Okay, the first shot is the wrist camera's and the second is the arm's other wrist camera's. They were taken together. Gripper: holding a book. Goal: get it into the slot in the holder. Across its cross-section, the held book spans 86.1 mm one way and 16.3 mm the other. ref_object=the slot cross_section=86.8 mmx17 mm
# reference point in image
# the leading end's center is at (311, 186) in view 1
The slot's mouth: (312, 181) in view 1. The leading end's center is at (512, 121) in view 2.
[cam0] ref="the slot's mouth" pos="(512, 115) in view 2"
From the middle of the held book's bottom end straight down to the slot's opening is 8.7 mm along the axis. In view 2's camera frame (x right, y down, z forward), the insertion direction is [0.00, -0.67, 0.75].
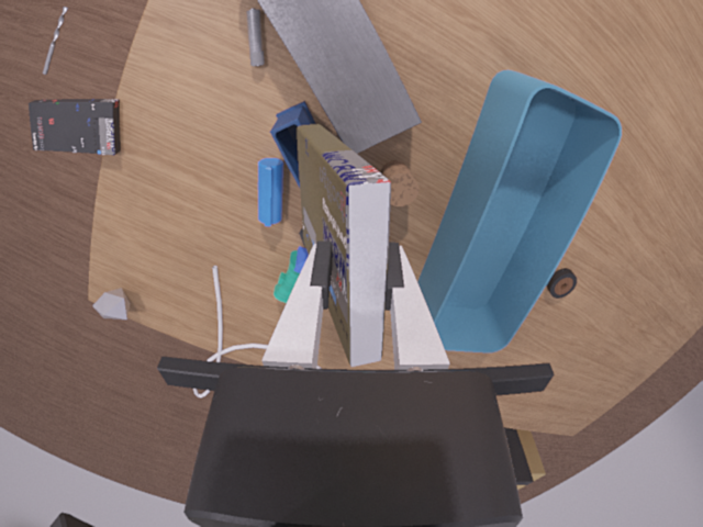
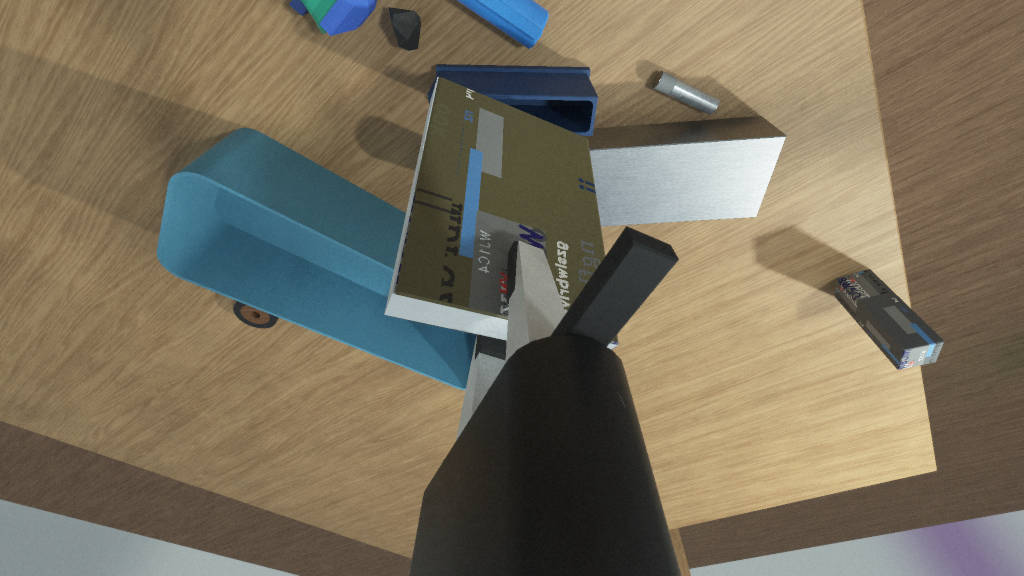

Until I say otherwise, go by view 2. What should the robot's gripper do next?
Tilt the book's back end 14° nearer to the camera, pivoting on its leading end. Roll it 23° anticlockwise, as seen from its back end. Then guide it straight in.

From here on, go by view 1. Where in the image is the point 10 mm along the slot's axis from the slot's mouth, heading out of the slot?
(311, 187)

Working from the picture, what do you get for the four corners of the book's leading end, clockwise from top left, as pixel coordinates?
(297, 126), (320, 124), (324, 240), (304, 242)

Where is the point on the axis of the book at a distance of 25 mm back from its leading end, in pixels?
(318, 198)

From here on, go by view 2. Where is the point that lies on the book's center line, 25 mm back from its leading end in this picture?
(512, 151)

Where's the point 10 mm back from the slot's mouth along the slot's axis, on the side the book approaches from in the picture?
(512, 122)

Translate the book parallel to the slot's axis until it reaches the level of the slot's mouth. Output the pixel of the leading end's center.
(512, 115)

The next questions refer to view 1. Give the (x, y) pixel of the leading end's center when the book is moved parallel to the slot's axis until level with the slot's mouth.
(312, 181)
